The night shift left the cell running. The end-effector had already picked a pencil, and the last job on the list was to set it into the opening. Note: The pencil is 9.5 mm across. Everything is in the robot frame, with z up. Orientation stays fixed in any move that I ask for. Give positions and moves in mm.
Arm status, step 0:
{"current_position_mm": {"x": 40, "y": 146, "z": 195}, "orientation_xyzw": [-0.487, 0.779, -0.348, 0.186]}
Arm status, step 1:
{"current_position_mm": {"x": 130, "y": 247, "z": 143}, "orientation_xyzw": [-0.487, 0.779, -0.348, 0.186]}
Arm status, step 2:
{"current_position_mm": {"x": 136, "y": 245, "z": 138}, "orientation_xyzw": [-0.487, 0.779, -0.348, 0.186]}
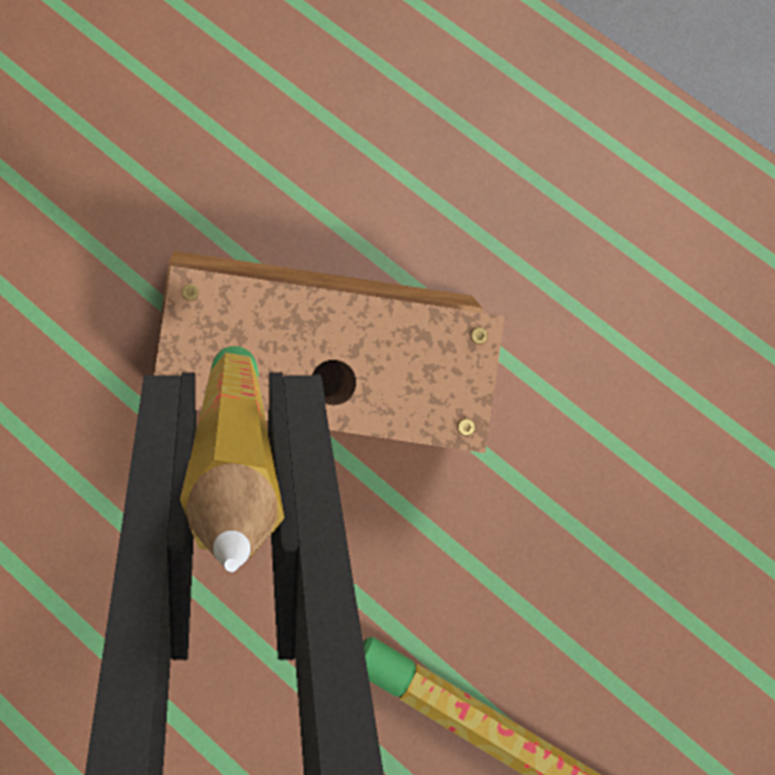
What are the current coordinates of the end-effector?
{"x": 136, "y": 245, "z": 138}
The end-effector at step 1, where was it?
{"x": 130, "y": 247, "z": 143}
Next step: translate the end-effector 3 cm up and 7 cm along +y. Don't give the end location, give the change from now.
{"x": 0, "y": 70, "z": 30}
